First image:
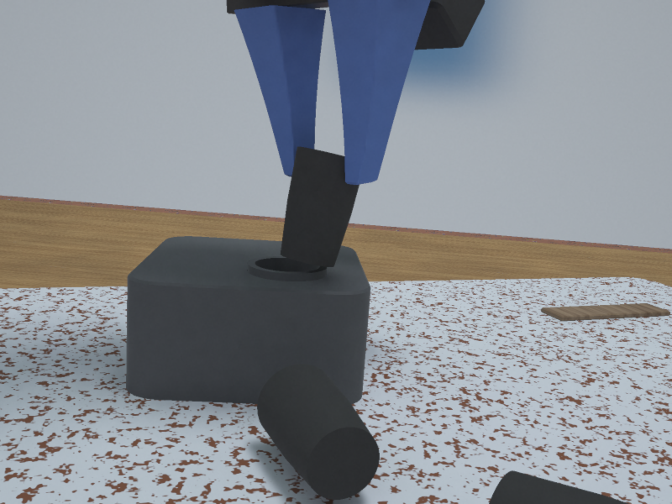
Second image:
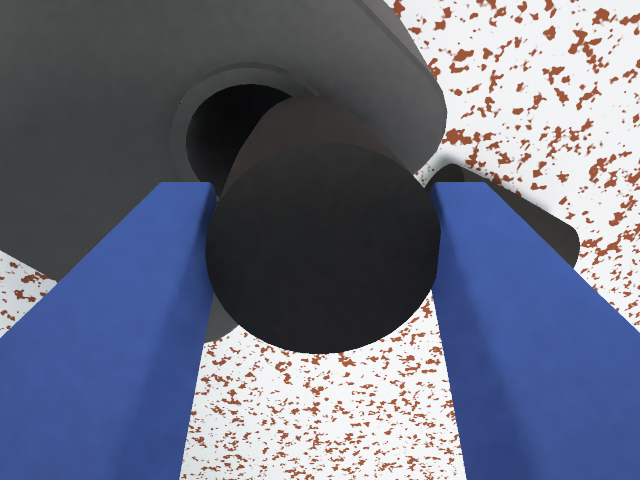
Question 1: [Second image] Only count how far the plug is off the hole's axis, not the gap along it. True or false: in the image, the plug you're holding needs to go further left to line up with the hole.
True
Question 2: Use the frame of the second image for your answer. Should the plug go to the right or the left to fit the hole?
It should go to the left.
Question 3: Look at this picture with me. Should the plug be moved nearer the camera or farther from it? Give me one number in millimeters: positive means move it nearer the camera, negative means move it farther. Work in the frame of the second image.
-2.0 mm
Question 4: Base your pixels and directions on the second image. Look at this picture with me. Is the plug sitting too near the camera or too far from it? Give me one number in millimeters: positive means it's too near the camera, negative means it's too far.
+2.0 mm
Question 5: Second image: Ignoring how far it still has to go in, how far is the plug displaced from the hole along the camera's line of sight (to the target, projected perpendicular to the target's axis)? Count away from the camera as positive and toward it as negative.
-2.0 mm
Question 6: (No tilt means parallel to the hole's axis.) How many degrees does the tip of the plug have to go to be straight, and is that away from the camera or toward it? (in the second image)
11°, toward the camera
